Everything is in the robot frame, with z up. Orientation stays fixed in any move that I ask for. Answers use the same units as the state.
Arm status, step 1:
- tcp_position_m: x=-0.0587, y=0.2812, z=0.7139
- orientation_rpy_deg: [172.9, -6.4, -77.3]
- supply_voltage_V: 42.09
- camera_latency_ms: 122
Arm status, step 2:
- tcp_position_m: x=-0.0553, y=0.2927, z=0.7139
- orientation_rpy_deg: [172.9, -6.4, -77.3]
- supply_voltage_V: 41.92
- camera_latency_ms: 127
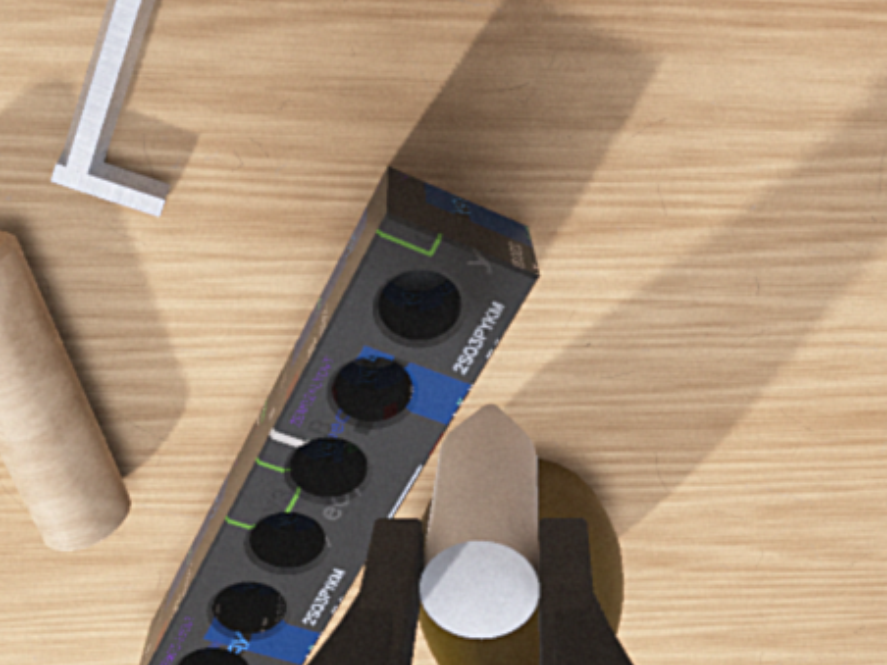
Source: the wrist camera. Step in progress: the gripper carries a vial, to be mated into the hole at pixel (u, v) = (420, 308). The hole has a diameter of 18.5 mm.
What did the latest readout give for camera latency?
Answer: 127 ms
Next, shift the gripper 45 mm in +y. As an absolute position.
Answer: x=-0.0553, y=0.3377, z=0.7139
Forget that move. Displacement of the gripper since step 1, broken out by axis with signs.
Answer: x=0.0034, y=0.0115, z=0.0000
